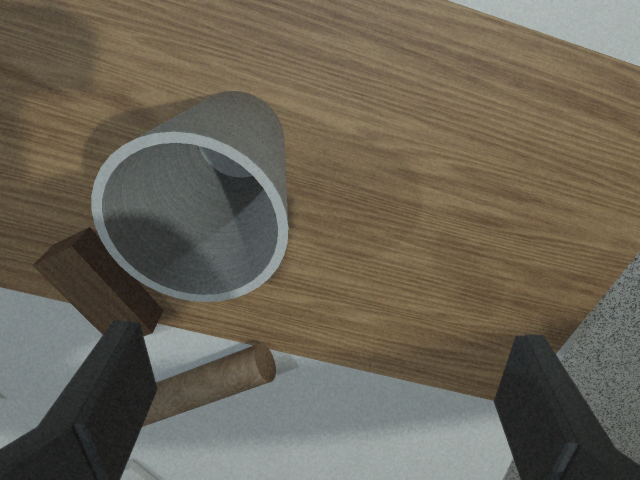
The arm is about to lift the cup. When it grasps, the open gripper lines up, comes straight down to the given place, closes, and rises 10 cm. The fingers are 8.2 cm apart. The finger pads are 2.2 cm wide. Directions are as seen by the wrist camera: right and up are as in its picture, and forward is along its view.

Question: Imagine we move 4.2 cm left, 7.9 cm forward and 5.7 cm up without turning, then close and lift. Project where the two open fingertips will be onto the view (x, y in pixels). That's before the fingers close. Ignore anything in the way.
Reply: [118, 167] and [319, 172]

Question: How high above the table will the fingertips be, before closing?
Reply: 5.1 cm

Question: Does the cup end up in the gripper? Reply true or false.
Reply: true
